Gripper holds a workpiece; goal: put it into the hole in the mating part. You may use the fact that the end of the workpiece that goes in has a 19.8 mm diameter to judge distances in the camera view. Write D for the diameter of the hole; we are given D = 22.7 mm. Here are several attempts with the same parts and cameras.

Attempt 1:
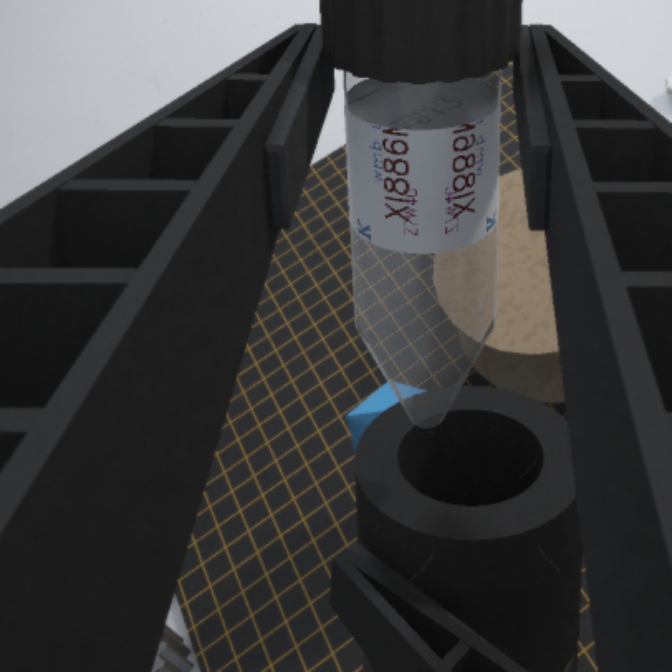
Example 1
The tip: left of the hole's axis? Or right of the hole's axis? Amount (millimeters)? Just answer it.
6.5 mm left

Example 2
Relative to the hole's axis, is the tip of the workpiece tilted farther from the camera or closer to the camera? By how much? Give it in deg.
4° farther

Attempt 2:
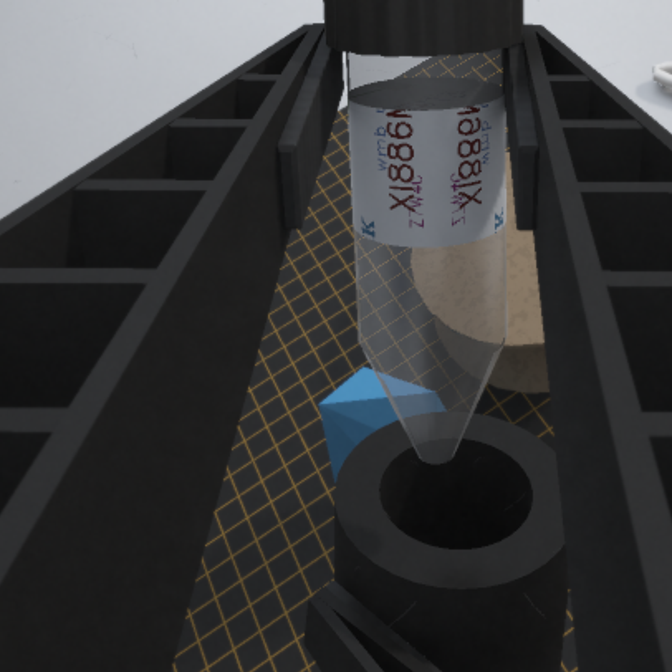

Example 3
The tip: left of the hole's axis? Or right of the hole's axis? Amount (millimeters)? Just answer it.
3.1 mm left

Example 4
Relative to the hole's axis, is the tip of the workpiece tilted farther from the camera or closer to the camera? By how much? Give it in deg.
8° closer

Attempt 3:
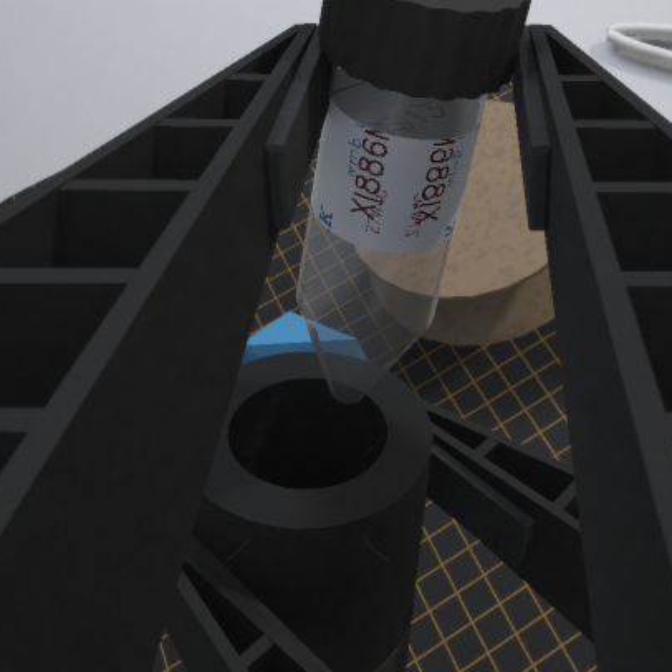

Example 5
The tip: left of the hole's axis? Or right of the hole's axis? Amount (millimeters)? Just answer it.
5.3 mm right

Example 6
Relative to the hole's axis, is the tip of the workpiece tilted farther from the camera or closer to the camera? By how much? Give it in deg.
5° farther

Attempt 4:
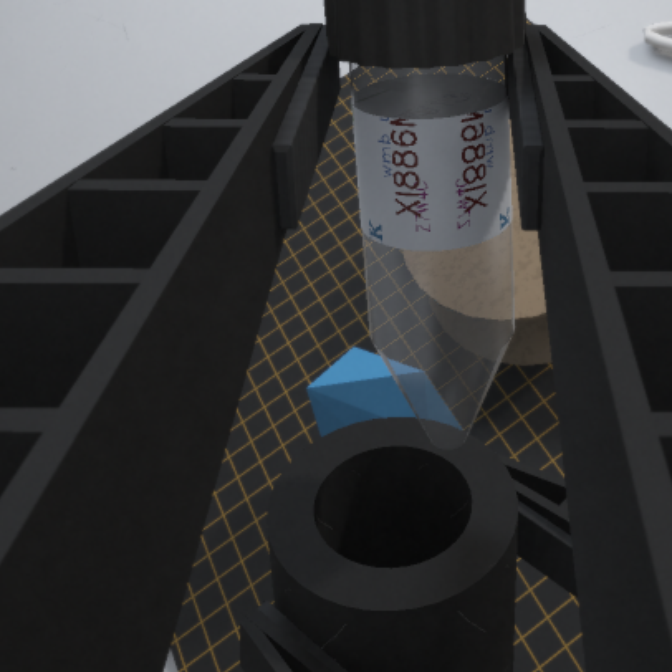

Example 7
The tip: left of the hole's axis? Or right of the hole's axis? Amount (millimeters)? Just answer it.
8.0 mm right

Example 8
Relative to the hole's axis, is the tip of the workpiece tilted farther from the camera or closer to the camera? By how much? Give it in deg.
6° closer

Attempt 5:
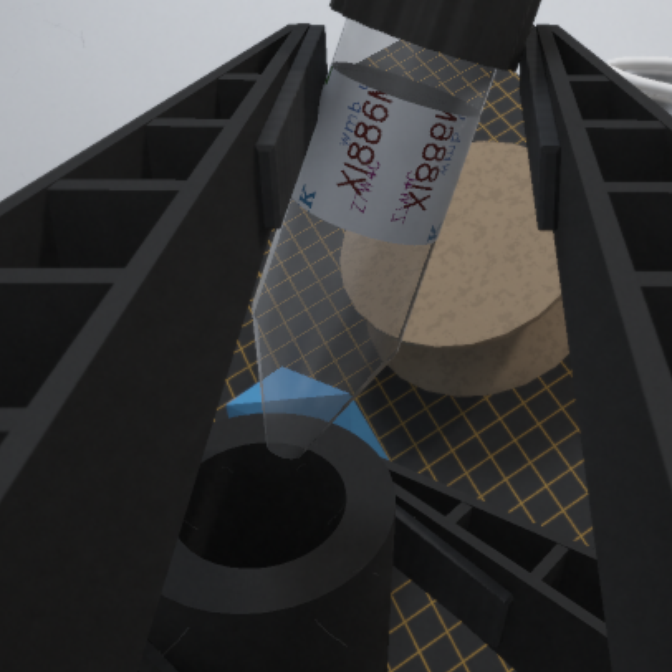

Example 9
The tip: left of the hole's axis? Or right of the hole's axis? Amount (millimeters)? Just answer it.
3.1 mm right

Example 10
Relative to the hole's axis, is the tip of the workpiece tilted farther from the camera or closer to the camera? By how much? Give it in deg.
9° closer

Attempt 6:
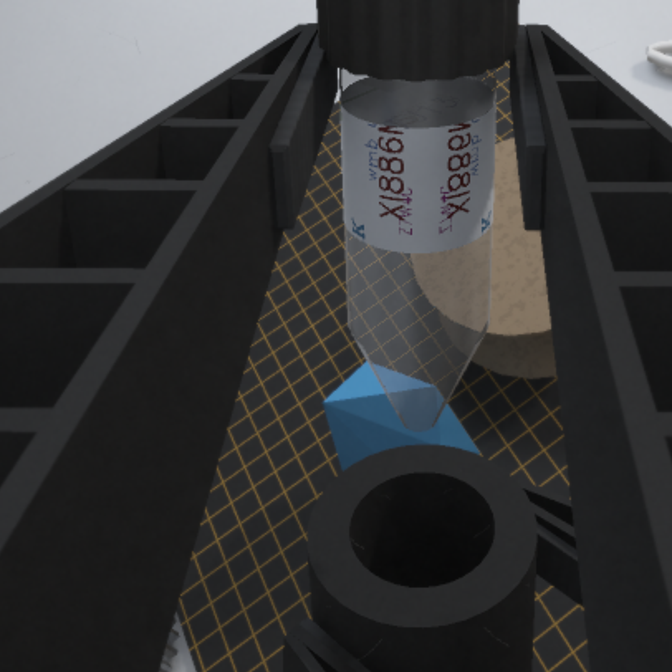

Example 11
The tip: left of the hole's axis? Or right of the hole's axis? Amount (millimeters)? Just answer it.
0.2 mm left

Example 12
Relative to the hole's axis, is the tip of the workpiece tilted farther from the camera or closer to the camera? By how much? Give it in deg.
1° closer

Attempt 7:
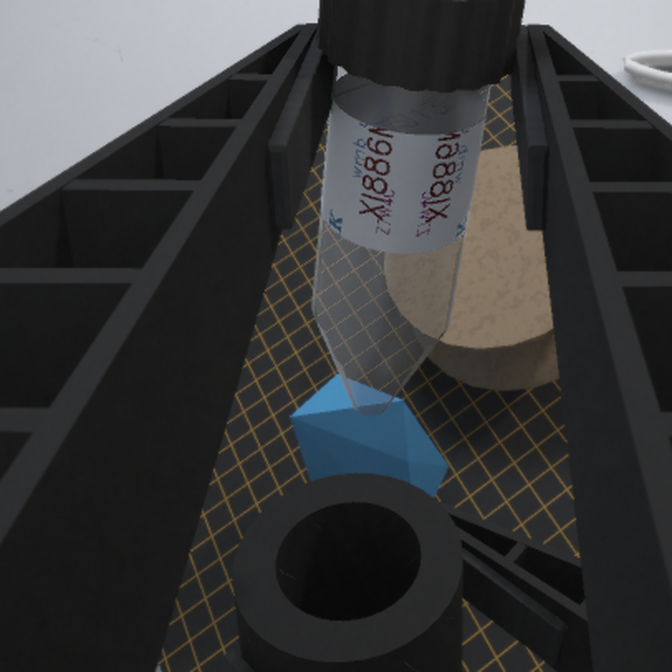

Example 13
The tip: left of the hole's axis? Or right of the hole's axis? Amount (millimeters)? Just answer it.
4.3 mm right

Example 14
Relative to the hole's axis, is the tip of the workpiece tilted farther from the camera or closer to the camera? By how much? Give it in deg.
3° farther

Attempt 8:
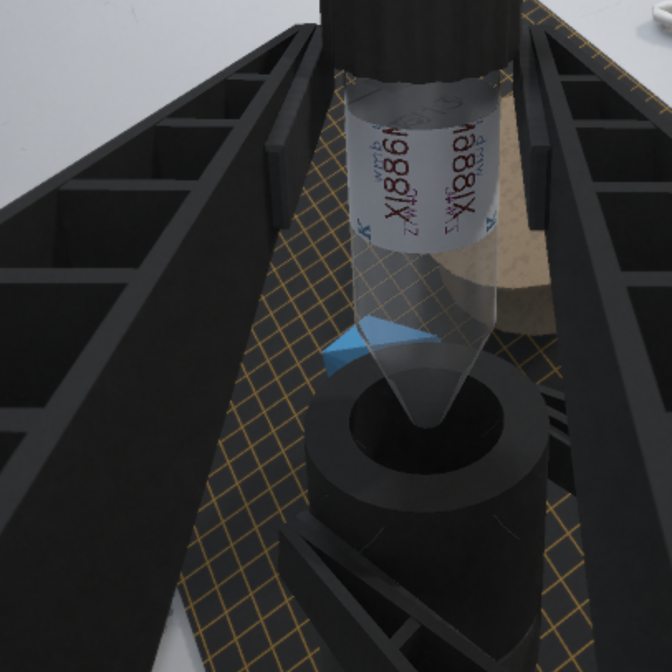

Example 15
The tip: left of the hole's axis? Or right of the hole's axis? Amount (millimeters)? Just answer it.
0.0 mm

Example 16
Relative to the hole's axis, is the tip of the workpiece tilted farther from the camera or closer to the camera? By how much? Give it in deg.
0°
